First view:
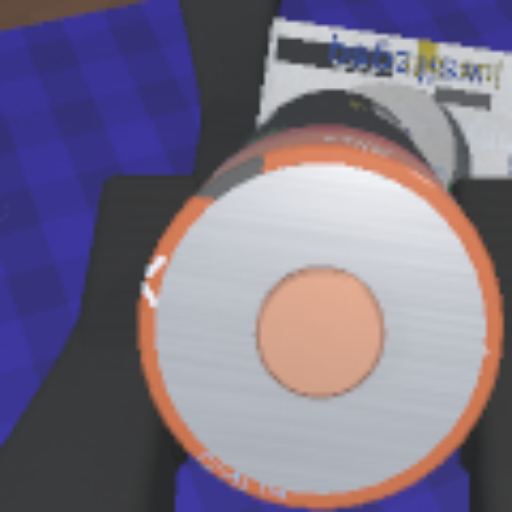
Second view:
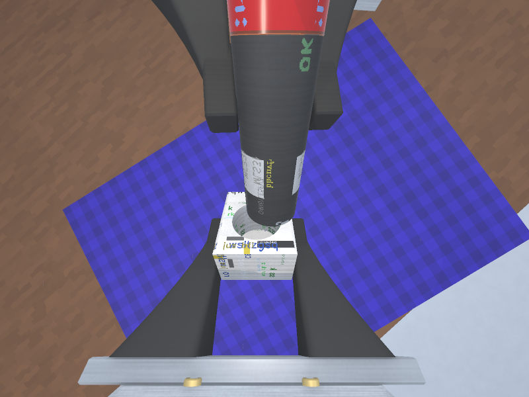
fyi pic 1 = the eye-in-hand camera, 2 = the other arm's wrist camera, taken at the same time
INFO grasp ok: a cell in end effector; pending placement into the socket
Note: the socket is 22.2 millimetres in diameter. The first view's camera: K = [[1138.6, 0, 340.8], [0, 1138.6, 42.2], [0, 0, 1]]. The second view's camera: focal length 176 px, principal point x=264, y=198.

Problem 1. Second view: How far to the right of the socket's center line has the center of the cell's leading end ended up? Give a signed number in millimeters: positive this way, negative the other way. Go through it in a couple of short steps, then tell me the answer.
Tip at x=270, y=208, socket at x=256, y=219
Gap along the axis ≈ 6.1 mm
Pushed straight in, it lands at x=270, y=217
Its miss has a component of 13.8 px right
Scale that way ≈ 2.2 px/mm
Offset = 13.8 / 2.2 = 6.3 mm
=> 6.3
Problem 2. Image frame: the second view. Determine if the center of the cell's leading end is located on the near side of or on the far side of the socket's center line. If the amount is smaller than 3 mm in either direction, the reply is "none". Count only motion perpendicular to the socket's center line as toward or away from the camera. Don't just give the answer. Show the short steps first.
Tip at x=270, y=208, socket at x=256, y=219
Gap along the axis ≈ 6.1 mm
Pushed straight in, it lands at x=270, y=217
Its miss has a component of 1.5 px to the far side
Scale that way ≈ 1.64 px/mm
Offset = 1.5 / 1.64 = 0.9 mm
=> none
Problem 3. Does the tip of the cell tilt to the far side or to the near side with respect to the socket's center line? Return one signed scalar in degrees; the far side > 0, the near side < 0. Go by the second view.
0
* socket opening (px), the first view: x=382, y=171
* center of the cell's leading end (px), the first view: x=331, y=177
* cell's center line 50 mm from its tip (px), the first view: x=325, y=260
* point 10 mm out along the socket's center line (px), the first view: x=386, y=181
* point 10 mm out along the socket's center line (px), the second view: x=256, y=203
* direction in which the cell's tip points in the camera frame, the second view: [0.00, 0.75, 0.66]
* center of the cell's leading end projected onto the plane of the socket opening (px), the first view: x=331, y=171
